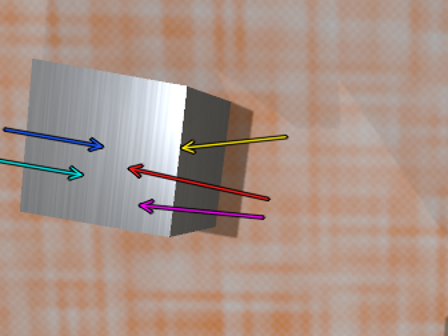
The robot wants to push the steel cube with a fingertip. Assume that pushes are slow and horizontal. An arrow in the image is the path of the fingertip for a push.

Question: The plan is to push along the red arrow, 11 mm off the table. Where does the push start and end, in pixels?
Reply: From (268, 199) to (130, 168)

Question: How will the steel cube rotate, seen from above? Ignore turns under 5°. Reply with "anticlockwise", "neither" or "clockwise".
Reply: clockwise
